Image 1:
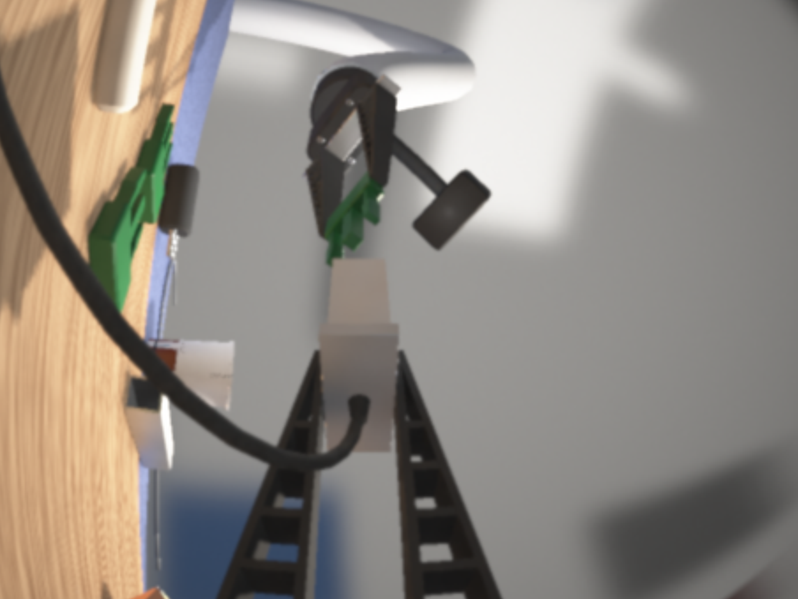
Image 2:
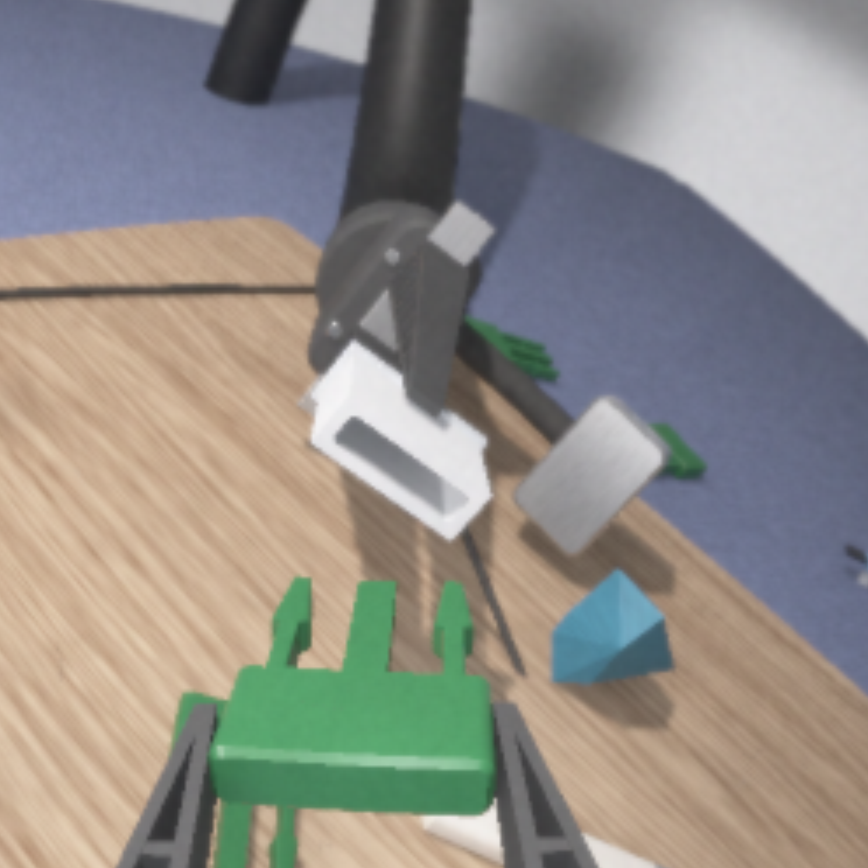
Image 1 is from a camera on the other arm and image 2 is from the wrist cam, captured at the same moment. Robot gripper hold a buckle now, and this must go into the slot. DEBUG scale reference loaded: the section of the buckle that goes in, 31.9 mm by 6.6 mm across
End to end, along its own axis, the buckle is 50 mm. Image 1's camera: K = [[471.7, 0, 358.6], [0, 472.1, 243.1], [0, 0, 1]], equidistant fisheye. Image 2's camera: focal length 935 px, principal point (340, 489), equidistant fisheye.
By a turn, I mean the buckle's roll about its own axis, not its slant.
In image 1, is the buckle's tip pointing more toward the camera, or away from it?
Toward
